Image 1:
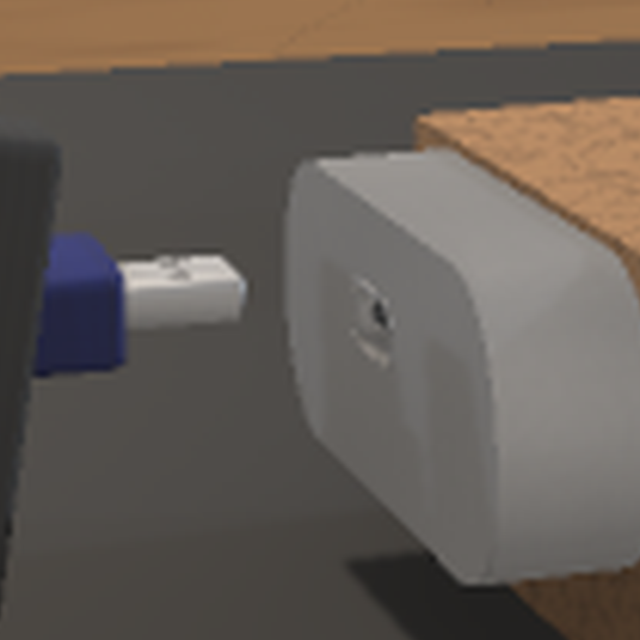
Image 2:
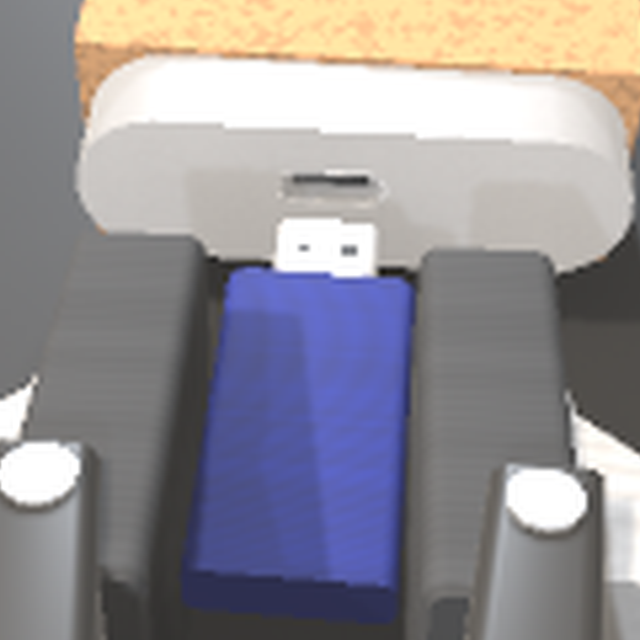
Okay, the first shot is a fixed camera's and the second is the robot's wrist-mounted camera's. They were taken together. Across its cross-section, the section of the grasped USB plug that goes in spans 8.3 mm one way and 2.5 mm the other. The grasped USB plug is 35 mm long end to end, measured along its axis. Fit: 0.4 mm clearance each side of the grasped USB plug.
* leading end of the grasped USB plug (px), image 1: x=232, y=286
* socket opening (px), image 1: x=371, y=323
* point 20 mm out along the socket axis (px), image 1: x=20, y=358
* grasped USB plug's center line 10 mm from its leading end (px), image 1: x=55, y=303
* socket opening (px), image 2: x=331, y=188
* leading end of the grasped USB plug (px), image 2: x=329, y=230
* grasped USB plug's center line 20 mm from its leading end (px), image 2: x=307, y=423
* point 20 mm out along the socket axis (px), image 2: x=319, y=363
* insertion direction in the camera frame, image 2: [0.05, -0.77, 0.63]
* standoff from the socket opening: 8.0 mm
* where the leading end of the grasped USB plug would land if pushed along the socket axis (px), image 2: x=333, y=164
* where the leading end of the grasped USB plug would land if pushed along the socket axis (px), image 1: x=370, y=272
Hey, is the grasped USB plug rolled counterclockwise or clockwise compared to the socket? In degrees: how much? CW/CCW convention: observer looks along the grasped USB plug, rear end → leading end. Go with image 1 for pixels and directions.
1 degree counterclockwise
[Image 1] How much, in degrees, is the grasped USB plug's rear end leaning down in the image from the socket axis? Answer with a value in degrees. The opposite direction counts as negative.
0
